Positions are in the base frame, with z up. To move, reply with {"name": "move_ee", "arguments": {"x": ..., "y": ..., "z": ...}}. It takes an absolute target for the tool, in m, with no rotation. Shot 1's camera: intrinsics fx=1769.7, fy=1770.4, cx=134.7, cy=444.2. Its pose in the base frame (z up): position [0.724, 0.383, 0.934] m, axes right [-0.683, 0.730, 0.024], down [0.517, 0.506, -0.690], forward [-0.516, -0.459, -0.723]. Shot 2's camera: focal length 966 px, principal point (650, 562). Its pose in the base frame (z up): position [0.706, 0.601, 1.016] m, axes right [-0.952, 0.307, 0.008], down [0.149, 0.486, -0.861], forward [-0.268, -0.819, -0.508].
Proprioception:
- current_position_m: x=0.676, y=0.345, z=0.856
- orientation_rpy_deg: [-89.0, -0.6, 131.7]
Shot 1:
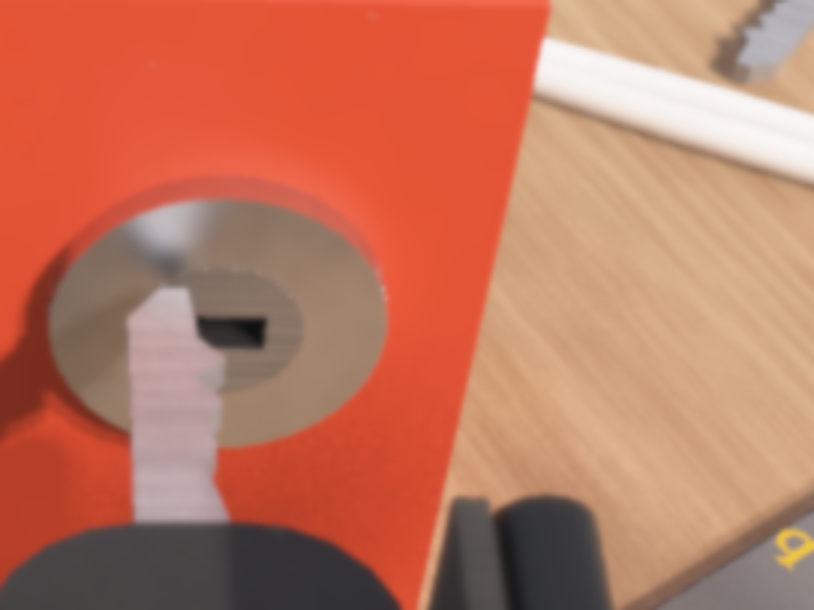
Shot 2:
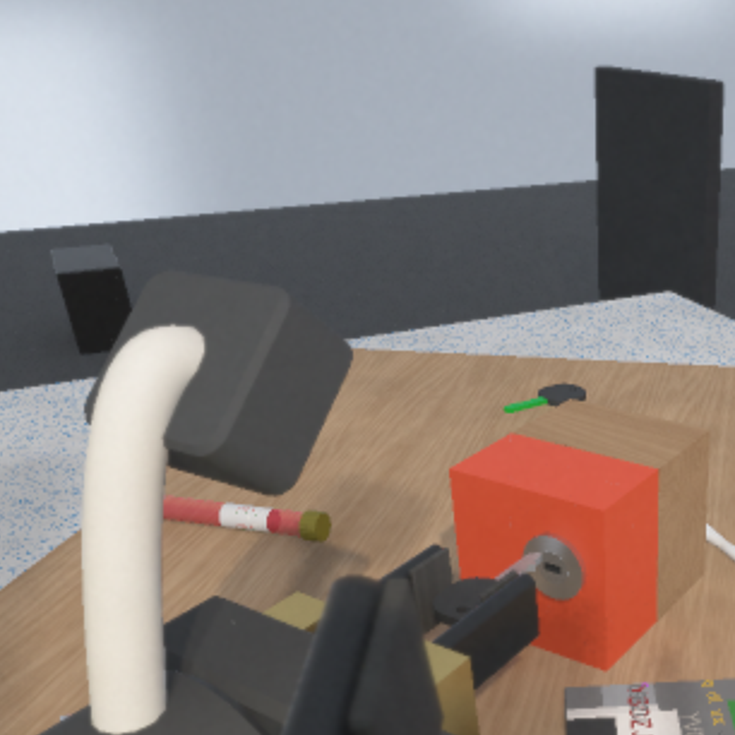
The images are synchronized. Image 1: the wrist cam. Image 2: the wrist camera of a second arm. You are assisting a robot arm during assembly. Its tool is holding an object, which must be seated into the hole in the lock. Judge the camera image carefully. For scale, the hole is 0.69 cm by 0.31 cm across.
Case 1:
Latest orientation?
[-89.0, -0.6, 131.7]
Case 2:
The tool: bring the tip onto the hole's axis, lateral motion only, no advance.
{"name": "move_ee", "arguments": {"x": 0.674, "y": 0.348, "z": 0.851}}
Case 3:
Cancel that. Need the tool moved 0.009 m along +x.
{"name": "move_ee", "arguments": {"x": 0.685, "y": 0.345, "z": 0.856}}
